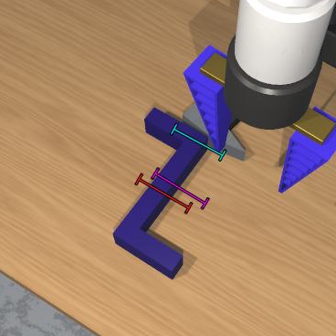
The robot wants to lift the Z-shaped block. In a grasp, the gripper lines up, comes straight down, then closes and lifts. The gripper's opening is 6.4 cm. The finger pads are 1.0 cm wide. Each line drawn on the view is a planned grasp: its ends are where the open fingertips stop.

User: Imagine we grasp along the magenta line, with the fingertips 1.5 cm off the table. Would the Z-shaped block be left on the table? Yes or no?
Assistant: No
